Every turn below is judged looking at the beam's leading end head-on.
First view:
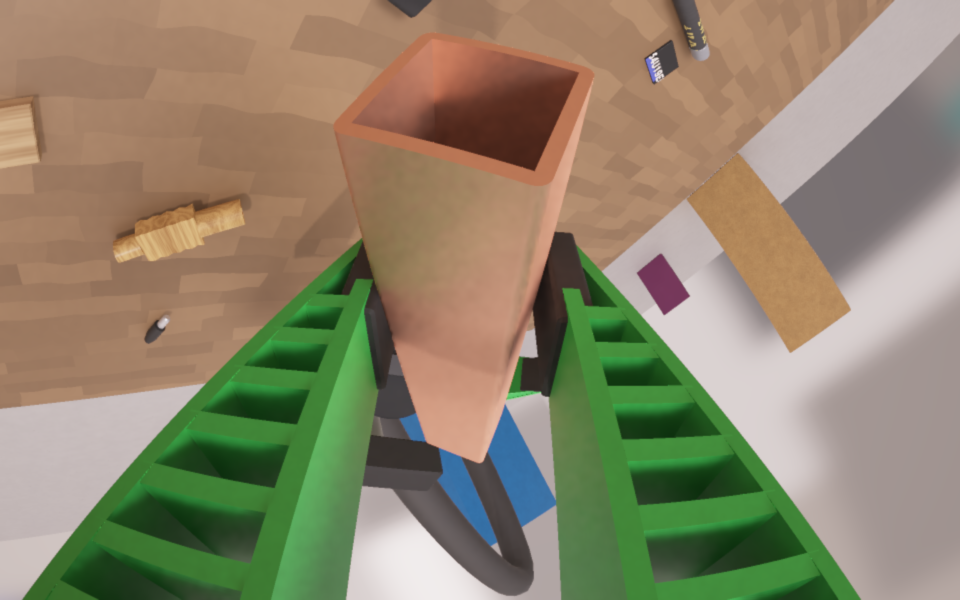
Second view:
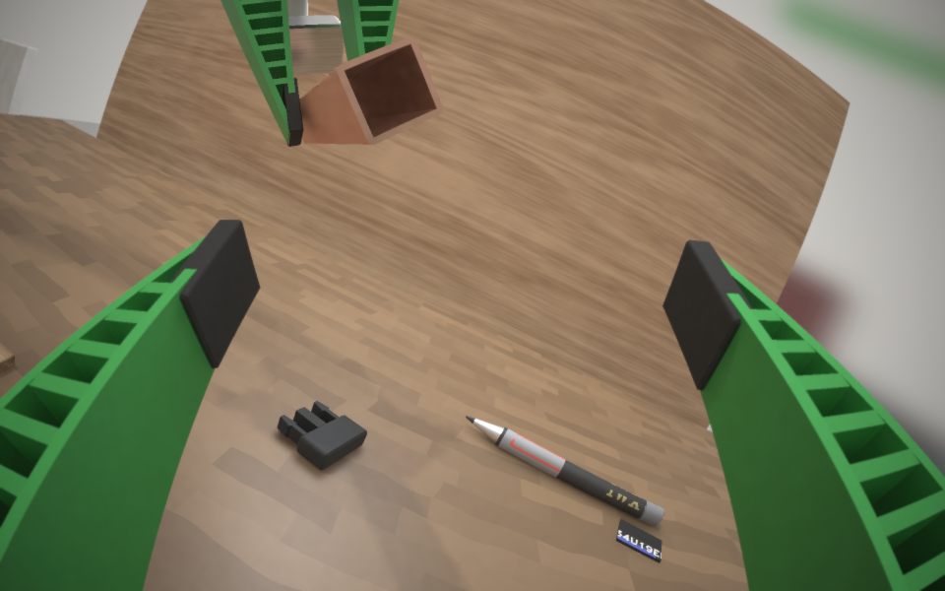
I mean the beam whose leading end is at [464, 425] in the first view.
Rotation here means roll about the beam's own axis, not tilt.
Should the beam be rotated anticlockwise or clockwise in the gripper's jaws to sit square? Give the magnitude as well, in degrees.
19° clockwise
